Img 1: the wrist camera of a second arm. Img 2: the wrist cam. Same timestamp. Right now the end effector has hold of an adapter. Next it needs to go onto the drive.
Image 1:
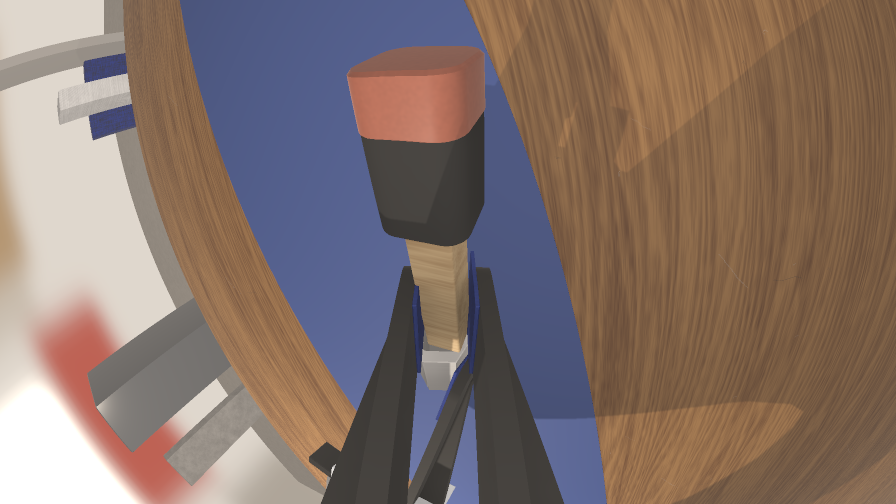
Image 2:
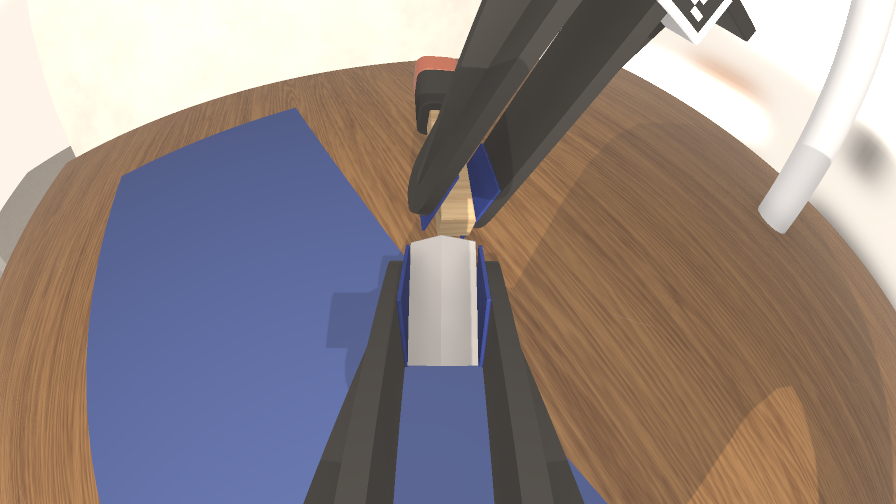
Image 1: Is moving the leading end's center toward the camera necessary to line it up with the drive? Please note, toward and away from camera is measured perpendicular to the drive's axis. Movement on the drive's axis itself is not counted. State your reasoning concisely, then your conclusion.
Image 1: leading end at (440, 335), drive at (449, 334)
Image 2: leading end at (444, 247), drive at (456, 228)
Let g be the gap along the axis, d the offset away from image 1's camera, and s the offset to the right in image 1
s ≈ -2.5 mm
In image 1 it looks 0.2 mm out along the axis: 0.52 g - 0.86 d - 0.02 s = 0.2
In image 2 it looks 4.9 mm out along the axis: 0.89 g + 0.35 d + 0.3 s = 4.9
Solving: g = 5.2 mm, d = 3.0 mm
Final answer: Yes
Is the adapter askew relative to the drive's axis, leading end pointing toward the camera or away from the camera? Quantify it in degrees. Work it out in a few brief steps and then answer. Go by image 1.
Leading end at (440, 335)
30 mm back along its center line: (443, 367)
If it were straight, that would be at (447, 376)
The difference has a component of 8.7 px away from the camera
At about 2.38 px/mm, that's 8.7 / 2.38 = 3.7 mm
Its tail end leans asin(3.7 / 30) = 7° that way, so its leading end points toward the camera
Final answer: Toward, 7°
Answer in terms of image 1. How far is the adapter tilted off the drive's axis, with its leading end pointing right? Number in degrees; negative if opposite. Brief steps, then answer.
Leading end at (440, 335)
30 mm back along its center line: (443, 367)
If it were straight, that would be at (447, 376)
The difference has a component of 2.9 px left
At about 2.67 px/mm, that's 2.9 / 2.67 = 1.1 mm
Its tail end leans asin(1.1 / 30) = 2° that way, so its leading end points right
Final answer: 2
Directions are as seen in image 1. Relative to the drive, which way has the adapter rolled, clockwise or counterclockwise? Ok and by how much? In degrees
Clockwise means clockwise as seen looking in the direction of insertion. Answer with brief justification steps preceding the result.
Across its leading end, its midline runs from (409, 334) to (471, 336)
Matched to the drive, that would run from (411, 326) to (469, 344)
So it's rolled about 17° clockwise
Final answer: Clockwise, 17°
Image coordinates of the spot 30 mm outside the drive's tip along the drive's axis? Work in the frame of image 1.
(454, 377)
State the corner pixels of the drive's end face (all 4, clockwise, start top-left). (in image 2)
(441, 219), (476, 219), (468, 235), (436, 236)
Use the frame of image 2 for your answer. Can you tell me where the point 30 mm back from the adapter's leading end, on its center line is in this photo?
(443, 359)
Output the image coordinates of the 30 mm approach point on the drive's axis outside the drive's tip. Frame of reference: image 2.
(469, 335)
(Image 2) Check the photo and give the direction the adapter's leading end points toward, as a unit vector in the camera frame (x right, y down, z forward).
[0.00, -0.94, 0.33]
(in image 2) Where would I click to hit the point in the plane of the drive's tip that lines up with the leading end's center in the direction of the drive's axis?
(442, 230)
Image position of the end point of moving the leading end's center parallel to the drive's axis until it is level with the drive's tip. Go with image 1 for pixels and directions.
(438, 326)
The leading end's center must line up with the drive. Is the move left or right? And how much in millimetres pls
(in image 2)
Right, 3.9 mm
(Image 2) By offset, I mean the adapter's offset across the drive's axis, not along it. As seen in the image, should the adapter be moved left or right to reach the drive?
Right
